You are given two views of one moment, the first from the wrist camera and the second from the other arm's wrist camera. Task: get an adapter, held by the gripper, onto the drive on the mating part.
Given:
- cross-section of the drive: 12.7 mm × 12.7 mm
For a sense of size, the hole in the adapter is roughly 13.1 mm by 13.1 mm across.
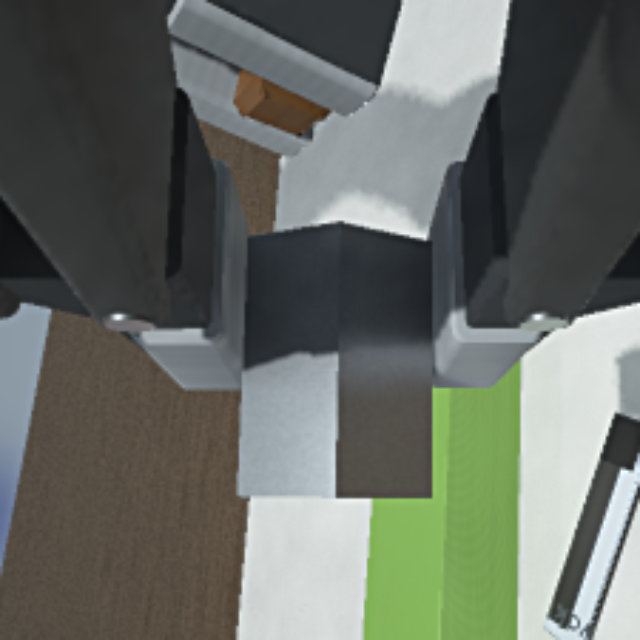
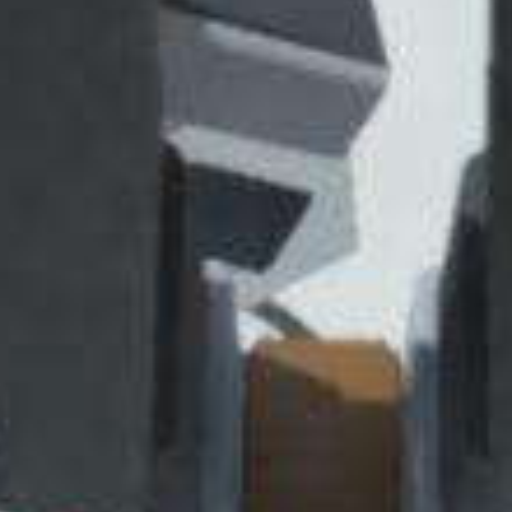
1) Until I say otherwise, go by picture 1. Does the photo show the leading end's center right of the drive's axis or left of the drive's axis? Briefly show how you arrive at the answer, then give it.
Leading end at (340, 252), drive at (280, 117)
Gap along the axis ≈ 19.8 mm
Pushed straight on, it lands at (367, 123)
Its miss has a component of 85.5 px right
Scale that way ≈ 6.81 px/mm
Offset = 85.5 / 6.81 = 12.6 mm
Final answer: right
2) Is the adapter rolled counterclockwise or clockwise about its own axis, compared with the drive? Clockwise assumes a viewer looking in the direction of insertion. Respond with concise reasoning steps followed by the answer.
Across its leading end, its midline runs from (253, 250) to (427, 254)
Matched to the drive, that would run from (258, 239) to (415, 264)
So it's rolled about 25° counterclockwise
Final answer: counterclockwise
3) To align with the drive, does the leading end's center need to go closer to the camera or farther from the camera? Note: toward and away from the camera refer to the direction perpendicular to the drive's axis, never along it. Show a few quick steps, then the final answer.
Picture 1: leading end at (340, 252), drive at (280, 117)
Picture 2: leading end at (229, 220), drive at (323, 361)
Let g be the gap along the axis, d the offset away from picture 1's camera, and s the offset to the right in picture 1
s ≈ 12.6 mm
In picture 1 it looks 15.9 mm out along the axis: 0.92 g + 0.39 d - 0.02 s = 15.9
In picture 2 it looks -9.1 mm across the axis (right is positive): 0.95 d - 0.32 s = -9.1
Solving: g = 19.8 mm, d = -5.3 mm
Final answer: farther
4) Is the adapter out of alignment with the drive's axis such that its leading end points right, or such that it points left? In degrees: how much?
10° left
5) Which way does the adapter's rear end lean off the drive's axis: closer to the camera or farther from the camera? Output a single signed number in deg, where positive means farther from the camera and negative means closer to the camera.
-3
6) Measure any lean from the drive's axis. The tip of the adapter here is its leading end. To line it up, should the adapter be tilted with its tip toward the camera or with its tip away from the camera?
Tilt it 3° with its tip toward the camera.
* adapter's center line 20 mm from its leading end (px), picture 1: (338, 392)
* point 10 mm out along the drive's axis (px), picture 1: (267, 179)
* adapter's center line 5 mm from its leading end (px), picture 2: (226, 180)
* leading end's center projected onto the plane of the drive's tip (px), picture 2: (223, 409)
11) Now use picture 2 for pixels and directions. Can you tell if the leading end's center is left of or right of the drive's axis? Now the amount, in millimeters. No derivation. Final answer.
8.7 mm left
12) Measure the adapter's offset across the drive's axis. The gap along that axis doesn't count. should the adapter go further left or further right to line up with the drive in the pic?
further right
